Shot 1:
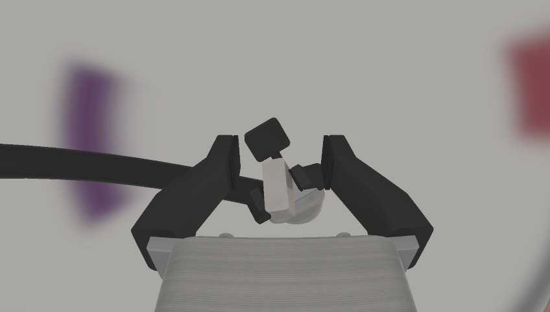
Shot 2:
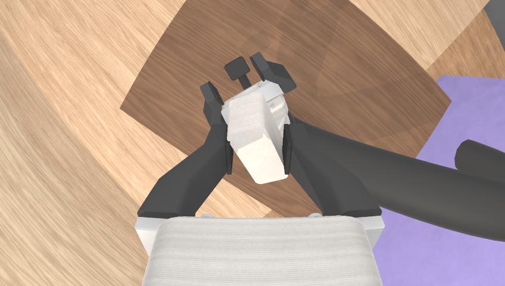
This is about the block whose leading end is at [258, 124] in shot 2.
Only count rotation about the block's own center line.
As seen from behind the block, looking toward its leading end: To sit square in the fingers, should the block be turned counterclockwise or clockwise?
Clockwise
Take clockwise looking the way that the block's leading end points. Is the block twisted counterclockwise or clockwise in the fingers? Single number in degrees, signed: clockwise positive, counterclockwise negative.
-21
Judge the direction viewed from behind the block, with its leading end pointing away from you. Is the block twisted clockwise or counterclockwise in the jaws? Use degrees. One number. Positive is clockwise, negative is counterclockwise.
-21
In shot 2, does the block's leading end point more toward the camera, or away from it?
Away
